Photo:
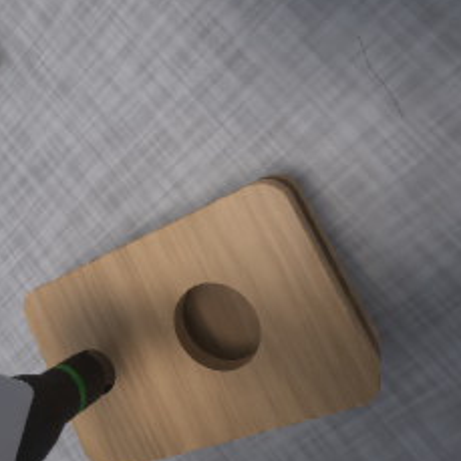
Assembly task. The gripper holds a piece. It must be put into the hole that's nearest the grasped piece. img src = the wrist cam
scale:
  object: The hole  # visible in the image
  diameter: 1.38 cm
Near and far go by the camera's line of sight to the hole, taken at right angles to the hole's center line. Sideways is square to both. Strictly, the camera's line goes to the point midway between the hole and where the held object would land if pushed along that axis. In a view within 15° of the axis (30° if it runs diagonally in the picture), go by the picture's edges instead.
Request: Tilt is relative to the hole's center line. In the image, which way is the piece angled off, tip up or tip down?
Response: Tip down
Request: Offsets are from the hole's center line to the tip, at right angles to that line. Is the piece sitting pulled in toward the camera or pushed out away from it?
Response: Pulled in toward the camera, 3.4 mm.
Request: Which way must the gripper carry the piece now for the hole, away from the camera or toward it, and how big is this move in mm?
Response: Away from the camera, 3.4 mm.
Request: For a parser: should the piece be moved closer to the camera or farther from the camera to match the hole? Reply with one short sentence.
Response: It should be moved farther from the camera.
